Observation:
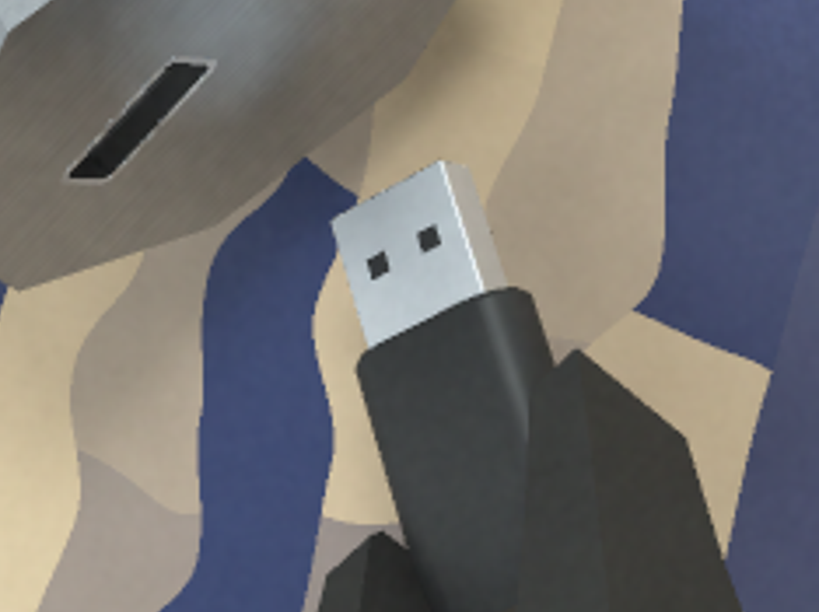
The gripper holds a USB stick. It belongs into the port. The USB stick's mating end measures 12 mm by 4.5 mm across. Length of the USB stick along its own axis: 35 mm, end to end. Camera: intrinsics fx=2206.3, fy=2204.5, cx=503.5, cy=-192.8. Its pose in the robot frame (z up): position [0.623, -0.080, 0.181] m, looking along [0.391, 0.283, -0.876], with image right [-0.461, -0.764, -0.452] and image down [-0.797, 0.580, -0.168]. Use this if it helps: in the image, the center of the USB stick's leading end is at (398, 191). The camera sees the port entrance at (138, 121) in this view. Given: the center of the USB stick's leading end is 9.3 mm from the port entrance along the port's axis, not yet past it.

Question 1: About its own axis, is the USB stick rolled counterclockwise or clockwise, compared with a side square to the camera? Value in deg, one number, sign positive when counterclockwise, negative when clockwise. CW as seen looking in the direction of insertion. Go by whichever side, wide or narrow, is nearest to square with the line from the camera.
29

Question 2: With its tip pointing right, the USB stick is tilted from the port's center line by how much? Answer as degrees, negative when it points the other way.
19

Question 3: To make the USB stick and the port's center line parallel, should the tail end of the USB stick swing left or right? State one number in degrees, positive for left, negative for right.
-19

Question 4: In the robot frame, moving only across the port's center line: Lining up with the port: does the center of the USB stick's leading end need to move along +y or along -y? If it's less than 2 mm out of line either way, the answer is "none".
+y

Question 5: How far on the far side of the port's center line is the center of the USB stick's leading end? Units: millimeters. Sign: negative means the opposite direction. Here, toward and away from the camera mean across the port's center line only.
22

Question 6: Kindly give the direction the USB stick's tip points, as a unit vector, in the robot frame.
[0.99, -0.12, -0.12]

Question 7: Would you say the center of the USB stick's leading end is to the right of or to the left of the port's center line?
Right

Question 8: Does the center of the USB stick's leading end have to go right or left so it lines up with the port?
Left

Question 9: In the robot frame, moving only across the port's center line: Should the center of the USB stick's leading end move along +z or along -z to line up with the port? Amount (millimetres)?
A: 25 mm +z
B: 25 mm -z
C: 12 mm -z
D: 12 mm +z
A

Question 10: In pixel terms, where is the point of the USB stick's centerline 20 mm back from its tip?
(470, 420)

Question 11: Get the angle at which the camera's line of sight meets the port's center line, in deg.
65 degrees

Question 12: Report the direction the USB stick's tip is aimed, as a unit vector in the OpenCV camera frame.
[-0.31, -0.84, 0.45]

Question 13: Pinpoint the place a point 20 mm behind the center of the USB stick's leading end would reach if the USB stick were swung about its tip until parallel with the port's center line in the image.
(541, 379)

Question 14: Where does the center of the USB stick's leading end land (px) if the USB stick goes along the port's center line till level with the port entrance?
(336, 110)
